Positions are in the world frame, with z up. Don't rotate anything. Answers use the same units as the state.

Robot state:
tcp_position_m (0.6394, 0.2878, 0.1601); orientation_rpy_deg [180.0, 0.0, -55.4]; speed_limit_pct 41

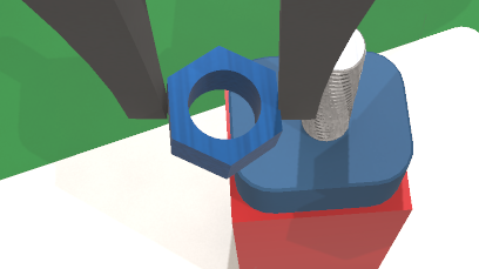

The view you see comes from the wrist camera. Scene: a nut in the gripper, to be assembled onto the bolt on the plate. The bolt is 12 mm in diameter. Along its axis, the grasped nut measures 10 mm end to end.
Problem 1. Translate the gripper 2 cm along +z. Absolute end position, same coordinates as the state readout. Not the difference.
(0.6394, 0.2878, 0.1801)
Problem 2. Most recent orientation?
[180.0, 0.0, -55.4]
